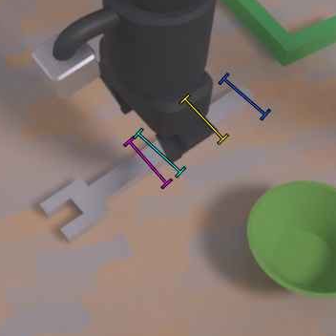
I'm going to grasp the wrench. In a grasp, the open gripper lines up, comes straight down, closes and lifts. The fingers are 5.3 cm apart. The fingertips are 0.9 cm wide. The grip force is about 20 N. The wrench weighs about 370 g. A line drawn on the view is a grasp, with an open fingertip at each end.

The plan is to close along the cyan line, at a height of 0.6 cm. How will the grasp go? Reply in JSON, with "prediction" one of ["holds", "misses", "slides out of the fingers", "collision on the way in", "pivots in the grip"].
{"prediction": "holds"}
